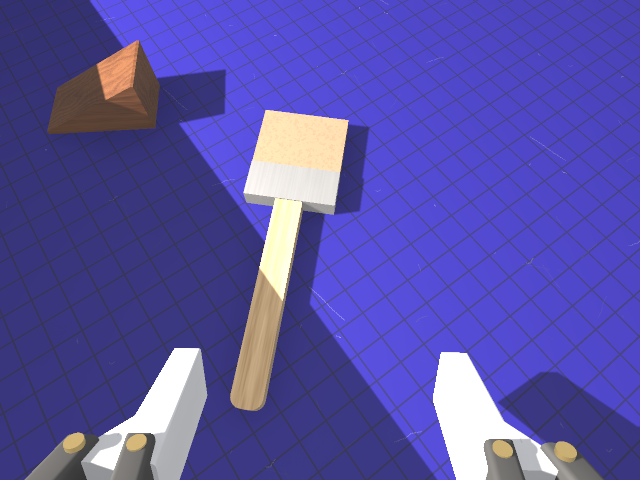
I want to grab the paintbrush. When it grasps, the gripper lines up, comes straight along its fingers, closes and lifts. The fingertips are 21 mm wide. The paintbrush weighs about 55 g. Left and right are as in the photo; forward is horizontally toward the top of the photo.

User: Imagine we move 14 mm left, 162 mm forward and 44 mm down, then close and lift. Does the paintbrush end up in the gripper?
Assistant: No.

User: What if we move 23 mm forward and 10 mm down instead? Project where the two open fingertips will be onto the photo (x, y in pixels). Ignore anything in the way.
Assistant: (217, 311) and (422, 315)

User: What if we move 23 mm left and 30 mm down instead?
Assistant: (165, 382) and (359, 385)

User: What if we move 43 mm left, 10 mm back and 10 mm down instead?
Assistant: (81, 406) and (305, 409)

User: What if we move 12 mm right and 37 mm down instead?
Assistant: (254, 383) and (442, 387)
